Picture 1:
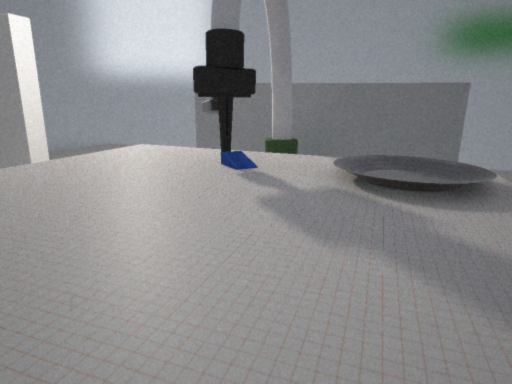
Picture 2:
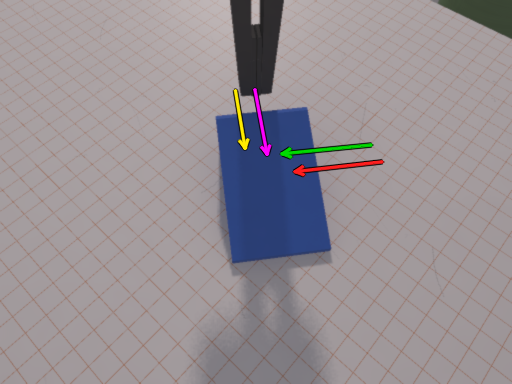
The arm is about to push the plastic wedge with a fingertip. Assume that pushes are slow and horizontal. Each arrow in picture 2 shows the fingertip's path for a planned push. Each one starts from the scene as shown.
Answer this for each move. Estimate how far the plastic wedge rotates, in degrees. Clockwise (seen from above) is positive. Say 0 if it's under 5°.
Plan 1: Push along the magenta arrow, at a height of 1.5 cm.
0
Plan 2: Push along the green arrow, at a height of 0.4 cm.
-17
